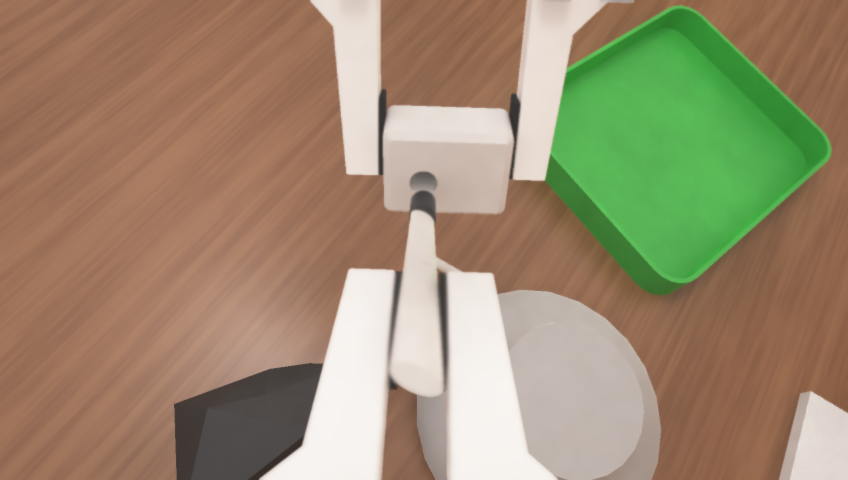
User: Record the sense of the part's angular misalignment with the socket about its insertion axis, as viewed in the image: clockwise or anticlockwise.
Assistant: clockwise
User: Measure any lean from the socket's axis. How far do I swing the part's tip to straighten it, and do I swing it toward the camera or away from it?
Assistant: 16°, toward the camera
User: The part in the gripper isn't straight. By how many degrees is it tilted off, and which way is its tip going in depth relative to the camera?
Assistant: 16°, tip away from the camera
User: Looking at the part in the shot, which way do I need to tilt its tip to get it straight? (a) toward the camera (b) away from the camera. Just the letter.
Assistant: a
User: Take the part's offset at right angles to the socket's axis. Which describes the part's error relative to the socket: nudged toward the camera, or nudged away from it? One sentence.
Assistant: It's nudged away from the camera.
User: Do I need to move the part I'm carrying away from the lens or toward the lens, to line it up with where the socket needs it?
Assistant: I need to move it toward the lens.
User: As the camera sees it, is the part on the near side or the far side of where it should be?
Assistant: the far side
